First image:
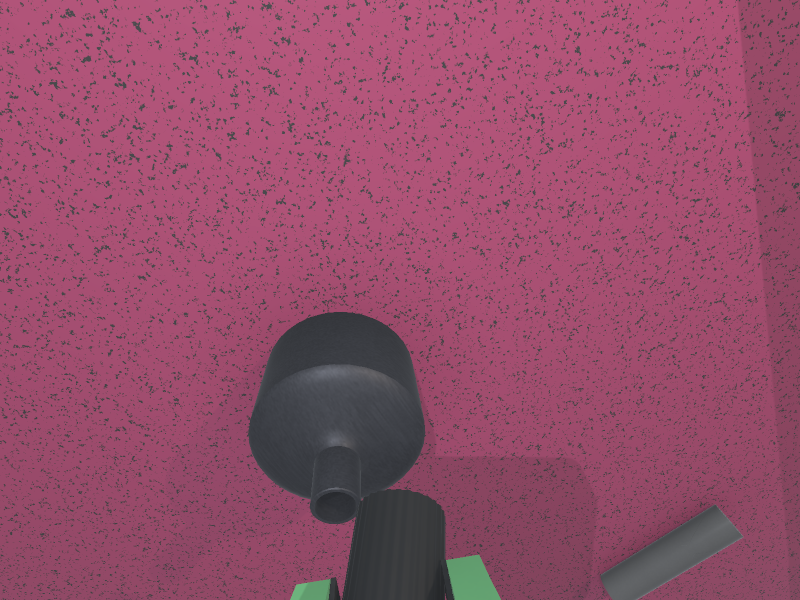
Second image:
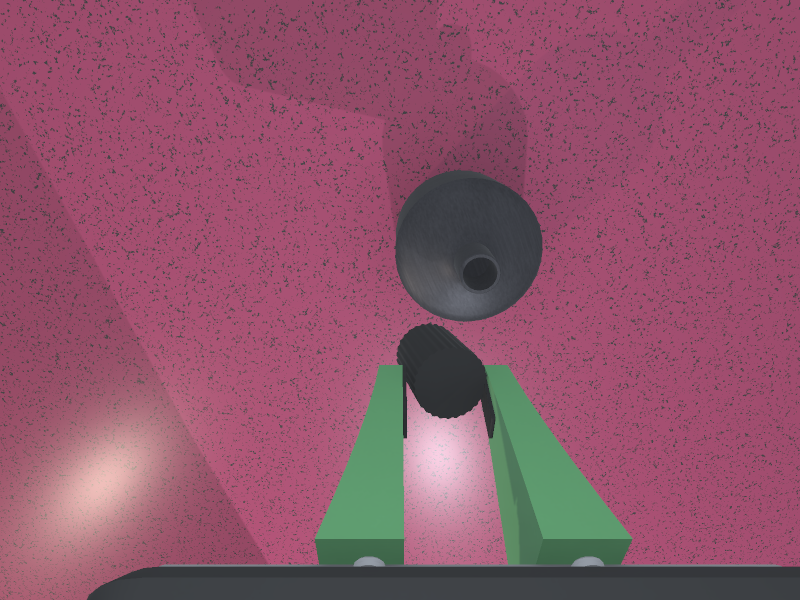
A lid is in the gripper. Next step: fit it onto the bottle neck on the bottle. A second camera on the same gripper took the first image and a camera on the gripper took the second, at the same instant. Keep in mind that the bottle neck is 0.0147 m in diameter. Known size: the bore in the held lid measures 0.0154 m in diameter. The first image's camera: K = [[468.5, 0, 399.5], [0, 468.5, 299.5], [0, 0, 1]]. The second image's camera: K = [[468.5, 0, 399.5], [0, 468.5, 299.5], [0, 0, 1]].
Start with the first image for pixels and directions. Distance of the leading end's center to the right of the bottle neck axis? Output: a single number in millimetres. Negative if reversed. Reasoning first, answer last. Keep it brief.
Leading end at [400, 514], bottle neck at [335, 507]
Gap along the axis ≈ 22.4 mm
Pushed straight on, it lands at [393, 445]
Its miss has a component of 59.2 px right
Scale that way ≈ 3.59 px/mm
Offset = 59.2 / 3.59 = 16.5 mm
=> 16.5

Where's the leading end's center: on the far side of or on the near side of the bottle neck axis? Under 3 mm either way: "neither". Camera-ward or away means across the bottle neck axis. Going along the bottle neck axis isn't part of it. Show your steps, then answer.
The first image: leading end at [400, 514], bottle neck at [335, 507]
The second image: leading end at [427, 353], bottle neck at [480, 274]
Let g be the gap along the axis, d the offset away from the first image's camera, and s the offset to the right in the first image
s ≈ 16.5 mm
In the first image it looks 1.7 mm out along the axis: 0.76 g + 0.65 d - 0.05 s = 1.7
In the second image it looks 14.3 mm out along the axis: 0.33 g - 0.74 d - 0.58 s = 14.3
Solving: g = 22.4 mm, d = -22.3 mm
=> near side

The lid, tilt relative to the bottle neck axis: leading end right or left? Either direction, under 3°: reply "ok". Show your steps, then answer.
Leading end at [400, 514]
10 mm back along its center line: [397, 559]
If it were straight, that would be at [405, 555]
The difference has a component of 7.9 px left
At about 4.76 px/mm, that's 7.9 / 4.76 = 1.7 mm
Its rear end leans asin(1.7 / 10) = 10° that way, so its leading end points right
=> right

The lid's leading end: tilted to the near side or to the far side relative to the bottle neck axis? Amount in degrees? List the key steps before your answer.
If it were straight, the lid would be seen about 51° from end-on
It's seen about 60° from end-on
Its rear end leans 60 - 51 = 9° to the far side, so its leading end points to the near side
=> 9° to the near side
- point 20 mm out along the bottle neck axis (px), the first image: [333, 573]
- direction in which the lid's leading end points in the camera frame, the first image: [0.08, -0.58, 0.81]
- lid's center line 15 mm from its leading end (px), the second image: [439, 369]
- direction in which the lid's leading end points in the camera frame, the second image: [-0.19, -0.19, 0.96]
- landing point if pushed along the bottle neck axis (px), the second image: [423, 326]
